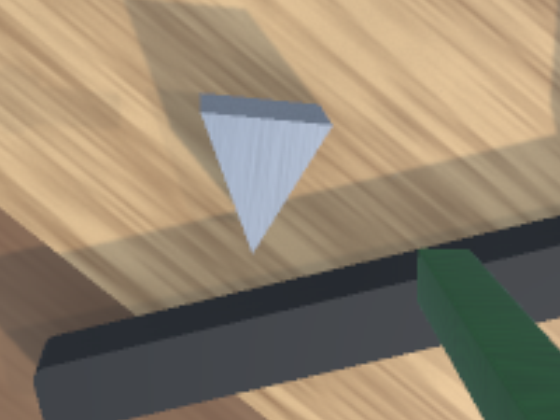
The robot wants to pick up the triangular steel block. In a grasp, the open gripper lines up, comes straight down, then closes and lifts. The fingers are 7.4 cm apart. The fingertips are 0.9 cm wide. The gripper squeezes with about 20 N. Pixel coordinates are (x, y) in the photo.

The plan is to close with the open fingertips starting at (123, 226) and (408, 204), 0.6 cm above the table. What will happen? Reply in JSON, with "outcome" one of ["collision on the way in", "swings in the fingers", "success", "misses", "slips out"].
{"outcome": "success"}
